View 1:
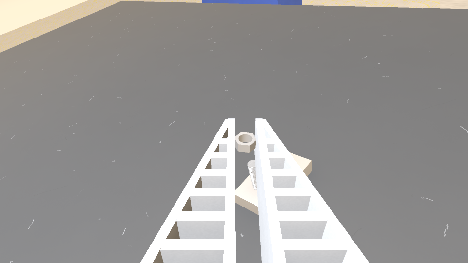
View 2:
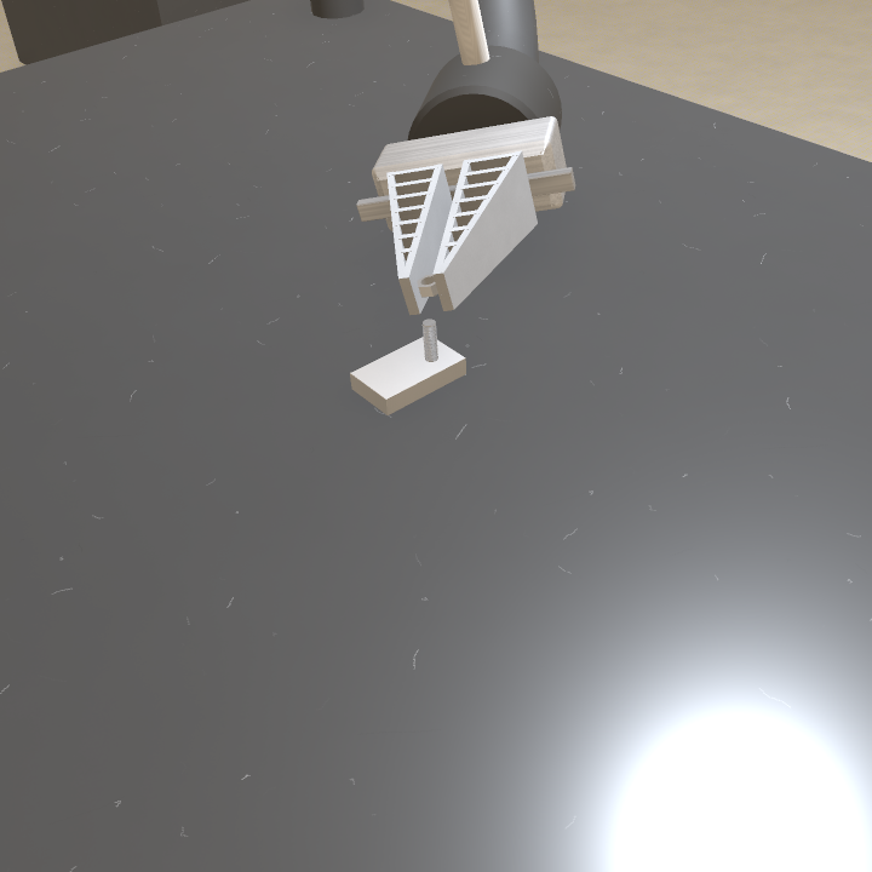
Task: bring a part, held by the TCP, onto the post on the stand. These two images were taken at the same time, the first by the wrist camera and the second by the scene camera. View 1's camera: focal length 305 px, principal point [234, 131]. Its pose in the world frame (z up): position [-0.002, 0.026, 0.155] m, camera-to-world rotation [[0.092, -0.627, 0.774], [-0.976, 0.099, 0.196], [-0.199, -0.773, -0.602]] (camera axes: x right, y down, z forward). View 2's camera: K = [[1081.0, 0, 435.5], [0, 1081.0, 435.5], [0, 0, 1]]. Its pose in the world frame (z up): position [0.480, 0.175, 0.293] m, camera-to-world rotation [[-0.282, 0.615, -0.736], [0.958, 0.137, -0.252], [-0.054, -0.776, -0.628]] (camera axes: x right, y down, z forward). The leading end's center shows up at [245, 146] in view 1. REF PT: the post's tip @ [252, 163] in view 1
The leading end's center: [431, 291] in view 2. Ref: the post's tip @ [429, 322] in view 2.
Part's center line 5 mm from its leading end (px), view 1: [245, 138]
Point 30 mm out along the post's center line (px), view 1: [242, 118]
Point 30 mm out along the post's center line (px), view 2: [424, 260]
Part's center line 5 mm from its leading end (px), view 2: [428, 280]
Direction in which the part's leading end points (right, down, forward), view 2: [0.25, 0.78, 0.58]
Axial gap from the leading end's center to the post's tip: 0.0143 m
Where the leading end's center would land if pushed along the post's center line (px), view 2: [433, 320]
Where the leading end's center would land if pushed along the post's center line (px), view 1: [249, 166]

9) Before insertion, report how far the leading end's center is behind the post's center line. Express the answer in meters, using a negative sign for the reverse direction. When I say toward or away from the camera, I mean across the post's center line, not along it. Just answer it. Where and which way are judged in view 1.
-0.0019

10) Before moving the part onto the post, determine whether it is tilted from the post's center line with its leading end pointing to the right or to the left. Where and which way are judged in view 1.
Left

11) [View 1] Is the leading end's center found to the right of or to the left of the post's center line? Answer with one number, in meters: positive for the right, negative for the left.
-0.0017

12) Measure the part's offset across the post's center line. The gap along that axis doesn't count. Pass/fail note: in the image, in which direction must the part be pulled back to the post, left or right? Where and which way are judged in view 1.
Right

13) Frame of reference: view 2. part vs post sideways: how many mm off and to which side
2.0 mm, right
